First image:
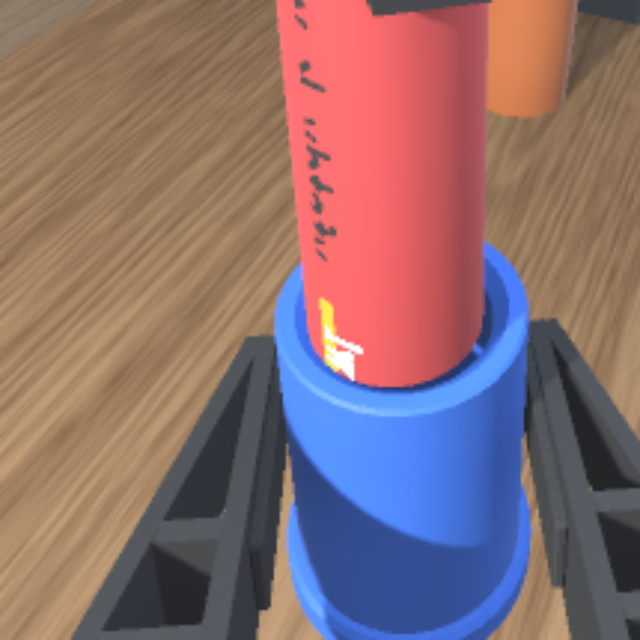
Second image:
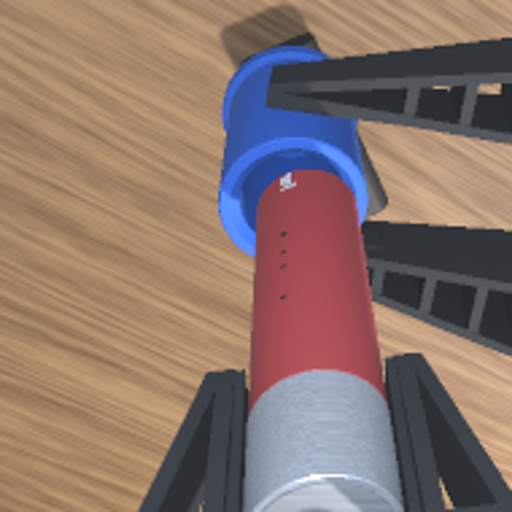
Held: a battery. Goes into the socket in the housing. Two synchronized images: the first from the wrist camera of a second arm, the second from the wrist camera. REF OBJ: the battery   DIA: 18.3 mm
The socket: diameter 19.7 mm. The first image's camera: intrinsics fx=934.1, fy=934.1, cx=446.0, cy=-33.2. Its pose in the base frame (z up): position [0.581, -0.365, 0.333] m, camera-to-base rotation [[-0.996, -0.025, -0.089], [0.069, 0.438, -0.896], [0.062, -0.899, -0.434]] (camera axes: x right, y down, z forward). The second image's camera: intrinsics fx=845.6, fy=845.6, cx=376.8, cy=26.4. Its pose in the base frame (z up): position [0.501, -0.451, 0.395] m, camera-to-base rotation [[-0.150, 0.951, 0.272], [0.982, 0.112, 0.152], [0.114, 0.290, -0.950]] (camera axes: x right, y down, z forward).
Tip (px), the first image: (395, 315)
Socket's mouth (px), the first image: (402, 303)
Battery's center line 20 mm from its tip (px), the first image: (389, 162)
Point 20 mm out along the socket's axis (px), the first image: (396, 153)
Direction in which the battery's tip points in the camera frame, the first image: [0.00, 0.90, 0.44]
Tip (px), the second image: (307, 212)
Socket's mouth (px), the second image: (293, 204)
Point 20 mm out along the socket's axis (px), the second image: (295, 272)
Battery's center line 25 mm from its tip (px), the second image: (312, 302)
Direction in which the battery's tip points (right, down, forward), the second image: [-0.11, -0.35, 0.93]
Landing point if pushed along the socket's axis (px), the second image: (307, 209)
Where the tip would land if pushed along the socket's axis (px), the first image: (395, 323)

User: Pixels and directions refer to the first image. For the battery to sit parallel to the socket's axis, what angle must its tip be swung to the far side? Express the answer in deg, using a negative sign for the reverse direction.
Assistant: 0

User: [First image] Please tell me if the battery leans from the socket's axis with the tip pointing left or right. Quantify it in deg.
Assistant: 0°

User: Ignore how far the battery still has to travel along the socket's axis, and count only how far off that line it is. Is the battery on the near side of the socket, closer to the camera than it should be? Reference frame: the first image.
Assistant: Yes

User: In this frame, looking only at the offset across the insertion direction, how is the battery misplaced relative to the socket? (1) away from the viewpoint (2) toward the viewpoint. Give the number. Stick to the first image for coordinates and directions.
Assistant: 2
